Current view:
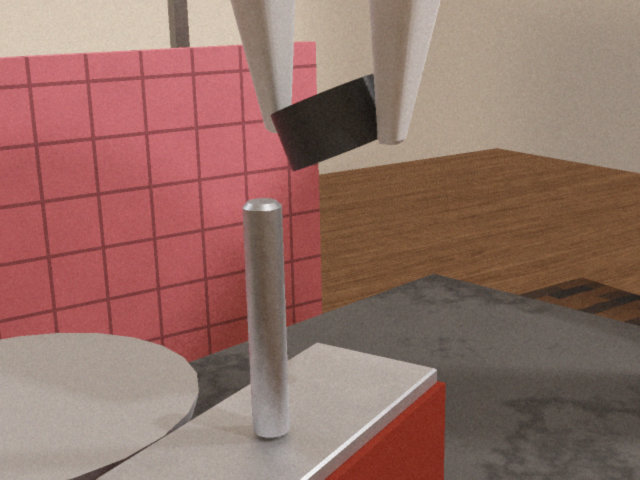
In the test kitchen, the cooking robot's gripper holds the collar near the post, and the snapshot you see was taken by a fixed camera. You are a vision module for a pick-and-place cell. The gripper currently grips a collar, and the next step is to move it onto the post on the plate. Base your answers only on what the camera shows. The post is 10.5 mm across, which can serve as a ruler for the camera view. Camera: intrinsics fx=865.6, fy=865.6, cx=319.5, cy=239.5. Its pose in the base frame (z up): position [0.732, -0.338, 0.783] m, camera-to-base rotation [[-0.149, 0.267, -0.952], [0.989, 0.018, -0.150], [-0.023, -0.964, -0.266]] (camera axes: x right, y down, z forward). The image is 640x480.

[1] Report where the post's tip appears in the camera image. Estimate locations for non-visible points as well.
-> (261,201)
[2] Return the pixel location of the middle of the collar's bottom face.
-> (345,150)
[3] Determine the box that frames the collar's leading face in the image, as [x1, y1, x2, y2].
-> [292, 130, 397, 171]
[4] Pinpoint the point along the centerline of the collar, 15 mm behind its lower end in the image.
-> (326,102)
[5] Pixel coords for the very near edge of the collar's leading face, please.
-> (344,152)
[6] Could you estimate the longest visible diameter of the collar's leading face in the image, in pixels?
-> 113 px
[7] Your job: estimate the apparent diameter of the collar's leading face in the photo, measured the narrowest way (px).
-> 3 px
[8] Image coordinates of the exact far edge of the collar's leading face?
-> (345,149)
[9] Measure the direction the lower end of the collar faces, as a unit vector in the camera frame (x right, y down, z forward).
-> [0.37, 0.92, 0.11]
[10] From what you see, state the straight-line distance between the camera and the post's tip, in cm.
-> 22.9 cm
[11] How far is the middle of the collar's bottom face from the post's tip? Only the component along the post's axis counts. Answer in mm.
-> 8.5 mm
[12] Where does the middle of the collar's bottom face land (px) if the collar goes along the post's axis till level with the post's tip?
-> (345,179)
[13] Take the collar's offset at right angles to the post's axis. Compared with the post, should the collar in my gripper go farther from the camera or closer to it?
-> It should go closer to the camera.
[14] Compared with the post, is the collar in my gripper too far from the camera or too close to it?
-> It's too far from the camera.
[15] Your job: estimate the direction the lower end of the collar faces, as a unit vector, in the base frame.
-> [0.09, 0.36, -0.93]
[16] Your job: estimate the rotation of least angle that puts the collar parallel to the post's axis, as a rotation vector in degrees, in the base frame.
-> [-21, 5, 0]
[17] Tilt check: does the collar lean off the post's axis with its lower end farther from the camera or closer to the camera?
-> Closer
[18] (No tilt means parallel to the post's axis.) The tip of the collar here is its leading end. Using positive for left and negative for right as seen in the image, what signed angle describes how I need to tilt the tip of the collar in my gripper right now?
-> 20°
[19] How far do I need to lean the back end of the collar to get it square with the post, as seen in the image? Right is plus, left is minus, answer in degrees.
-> 20°
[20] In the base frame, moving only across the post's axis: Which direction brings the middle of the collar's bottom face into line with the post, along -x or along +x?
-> +x
